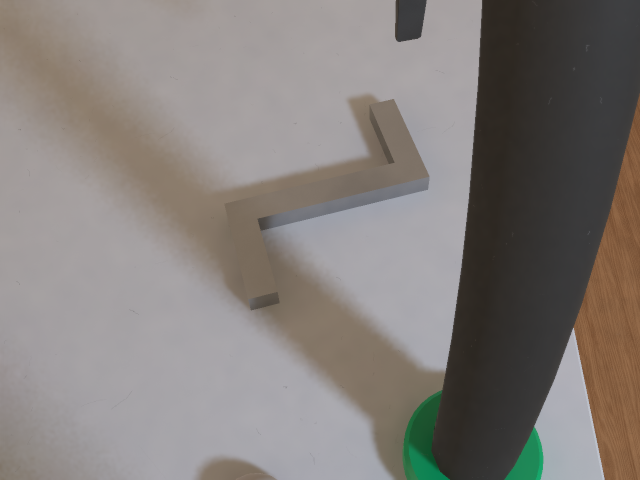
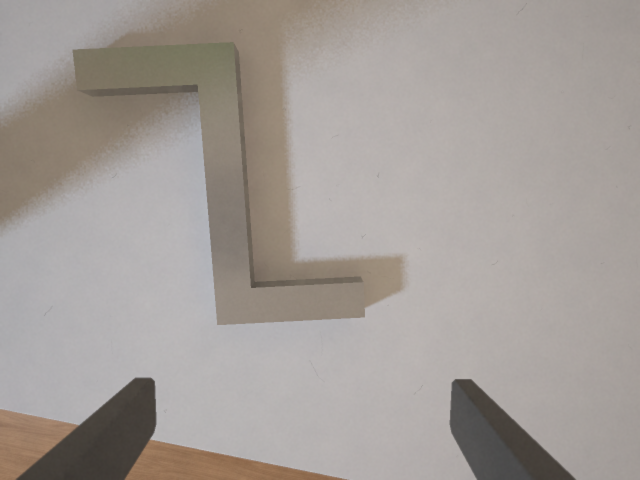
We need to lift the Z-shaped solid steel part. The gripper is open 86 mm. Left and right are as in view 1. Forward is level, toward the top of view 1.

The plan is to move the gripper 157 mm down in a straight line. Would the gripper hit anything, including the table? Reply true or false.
true
